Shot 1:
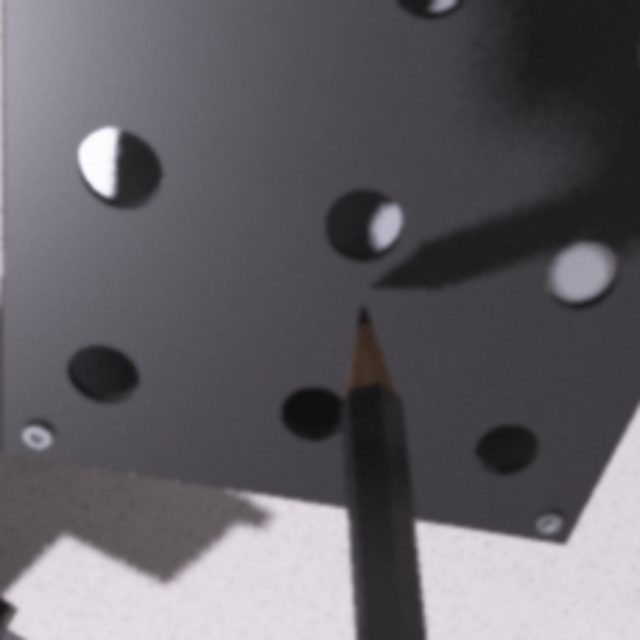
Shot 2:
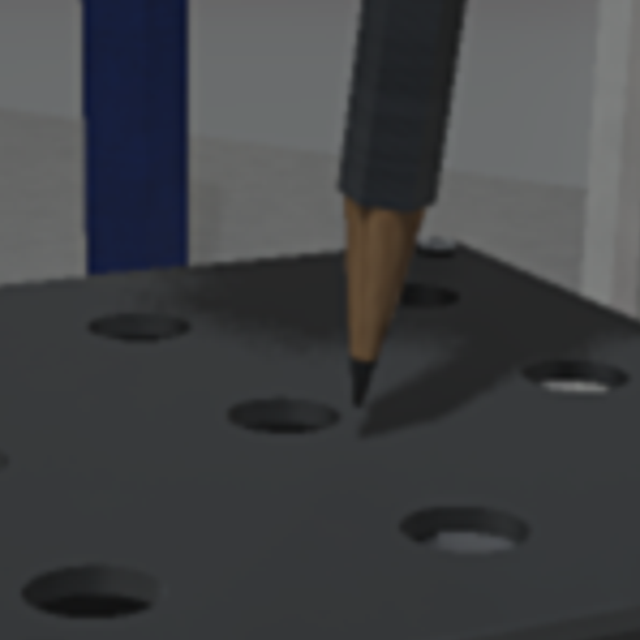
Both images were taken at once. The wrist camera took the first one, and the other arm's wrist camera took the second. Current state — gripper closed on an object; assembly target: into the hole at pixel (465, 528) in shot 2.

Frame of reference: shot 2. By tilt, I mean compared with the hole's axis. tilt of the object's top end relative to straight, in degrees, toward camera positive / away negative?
+4.4°
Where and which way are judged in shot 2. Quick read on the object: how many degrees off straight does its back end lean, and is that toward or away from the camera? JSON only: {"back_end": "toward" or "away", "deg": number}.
{"back_end": "toward", "deg": 4.4}
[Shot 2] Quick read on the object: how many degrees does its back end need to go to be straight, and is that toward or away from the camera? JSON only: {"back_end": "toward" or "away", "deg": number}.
{"back_end": "away", "deg": 4.4}
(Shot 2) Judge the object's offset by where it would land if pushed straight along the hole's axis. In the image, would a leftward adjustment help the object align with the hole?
No
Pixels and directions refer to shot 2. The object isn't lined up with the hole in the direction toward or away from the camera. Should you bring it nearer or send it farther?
Nearer
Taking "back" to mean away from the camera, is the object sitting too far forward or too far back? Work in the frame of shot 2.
too far back
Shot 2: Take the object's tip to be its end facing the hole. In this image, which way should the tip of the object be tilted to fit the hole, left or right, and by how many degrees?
Right, 6.0 degrees
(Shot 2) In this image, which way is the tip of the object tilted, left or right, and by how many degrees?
Left, 6.0 degrees
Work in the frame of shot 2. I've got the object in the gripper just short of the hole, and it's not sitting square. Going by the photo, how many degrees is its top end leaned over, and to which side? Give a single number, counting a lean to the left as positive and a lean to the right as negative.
-6.0°
